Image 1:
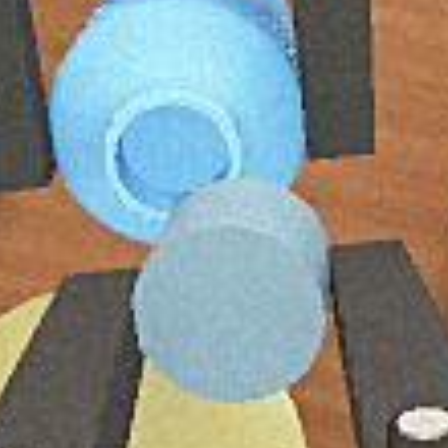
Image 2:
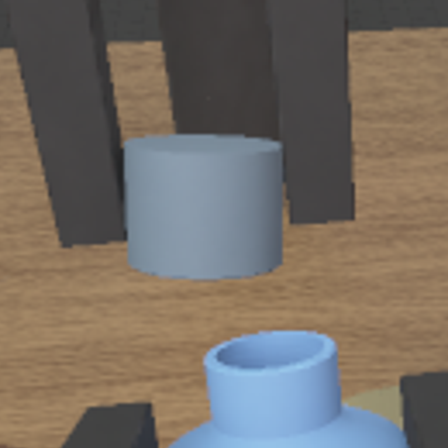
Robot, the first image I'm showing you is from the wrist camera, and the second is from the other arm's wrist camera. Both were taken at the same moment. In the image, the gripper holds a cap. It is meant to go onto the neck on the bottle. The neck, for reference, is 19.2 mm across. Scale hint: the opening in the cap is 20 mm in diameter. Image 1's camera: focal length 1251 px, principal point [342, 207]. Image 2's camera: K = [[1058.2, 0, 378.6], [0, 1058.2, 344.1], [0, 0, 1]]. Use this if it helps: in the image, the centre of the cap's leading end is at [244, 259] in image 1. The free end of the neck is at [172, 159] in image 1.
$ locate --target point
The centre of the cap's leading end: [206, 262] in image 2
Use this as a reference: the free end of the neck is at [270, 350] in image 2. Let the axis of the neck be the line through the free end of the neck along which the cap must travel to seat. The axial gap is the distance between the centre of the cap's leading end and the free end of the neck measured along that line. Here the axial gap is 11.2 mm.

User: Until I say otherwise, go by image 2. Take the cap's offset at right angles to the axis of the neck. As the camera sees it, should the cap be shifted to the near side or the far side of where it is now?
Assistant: the near side
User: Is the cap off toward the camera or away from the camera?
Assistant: away from the camera
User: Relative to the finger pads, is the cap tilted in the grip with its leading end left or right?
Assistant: Left
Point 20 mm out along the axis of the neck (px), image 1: [164, 207]
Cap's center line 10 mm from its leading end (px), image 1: [235, 290]
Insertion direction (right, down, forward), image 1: [-0.07, -0.33, 0.94]
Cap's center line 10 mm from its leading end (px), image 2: [205, 196]
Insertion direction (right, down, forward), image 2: [0.08, 0.95, 0.31]
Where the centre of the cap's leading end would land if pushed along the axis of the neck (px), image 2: [215, 333]
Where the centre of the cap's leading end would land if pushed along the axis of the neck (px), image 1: [244, 230]
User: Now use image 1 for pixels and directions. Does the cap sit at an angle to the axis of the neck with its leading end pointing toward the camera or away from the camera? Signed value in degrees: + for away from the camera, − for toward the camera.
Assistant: -1
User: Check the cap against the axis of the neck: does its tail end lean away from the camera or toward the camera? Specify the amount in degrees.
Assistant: 1° away
